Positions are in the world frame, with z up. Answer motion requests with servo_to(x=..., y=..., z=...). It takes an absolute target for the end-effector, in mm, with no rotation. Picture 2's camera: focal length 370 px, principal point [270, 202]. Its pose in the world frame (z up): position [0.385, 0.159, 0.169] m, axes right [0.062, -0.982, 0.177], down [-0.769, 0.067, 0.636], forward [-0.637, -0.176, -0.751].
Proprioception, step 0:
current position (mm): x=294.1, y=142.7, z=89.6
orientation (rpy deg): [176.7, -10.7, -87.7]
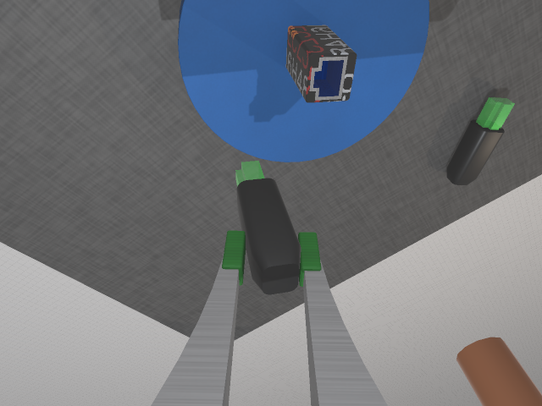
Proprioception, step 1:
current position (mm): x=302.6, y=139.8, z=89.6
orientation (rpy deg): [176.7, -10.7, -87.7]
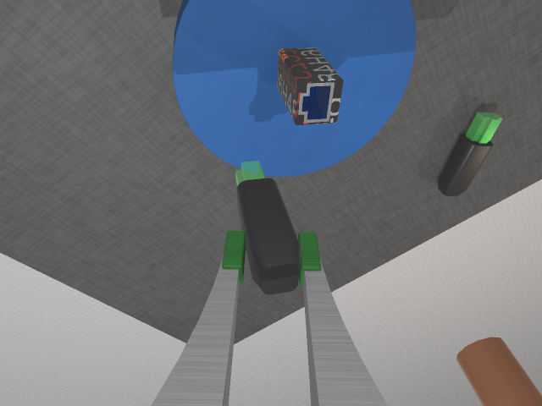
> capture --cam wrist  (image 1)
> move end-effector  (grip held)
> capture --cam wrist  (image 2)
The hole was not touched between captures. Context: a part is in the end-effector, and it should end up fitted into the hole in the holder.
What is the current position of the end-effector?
x=302.6, y=139.8, z=89.6
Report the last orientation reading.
[176.7, -10.7, -87.7]
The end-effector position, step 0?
x=294.1, y=142.7, z=89.6
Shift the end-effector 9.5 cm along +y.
servo_to(x=302.6, y=234.8, z=89.6)
